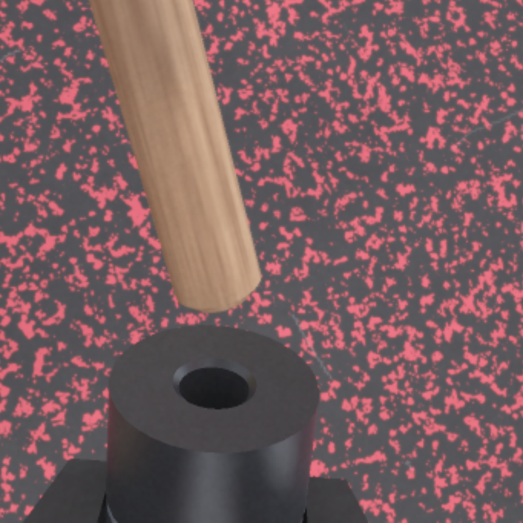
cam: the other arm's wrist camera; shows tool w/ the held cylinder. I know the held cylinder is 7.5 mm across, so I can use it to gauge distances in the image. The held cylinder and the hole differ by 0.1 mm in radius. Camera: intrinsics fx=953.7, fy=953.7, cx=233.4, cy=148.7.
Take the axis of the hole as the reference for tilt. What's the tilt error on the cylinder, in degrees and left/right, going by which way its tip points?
17° right

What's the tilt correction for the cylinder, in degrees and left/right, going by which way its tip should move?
17° left

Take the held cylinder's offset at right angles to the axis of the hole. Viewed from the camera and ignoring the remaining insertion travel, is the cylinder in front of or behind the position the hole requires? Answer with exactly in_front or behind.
in_front

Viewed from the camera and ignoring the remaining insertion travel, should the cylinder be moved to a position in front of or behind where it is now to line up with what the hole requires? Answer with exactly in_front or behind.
behind

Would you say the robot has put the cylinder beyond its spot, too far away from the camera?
No
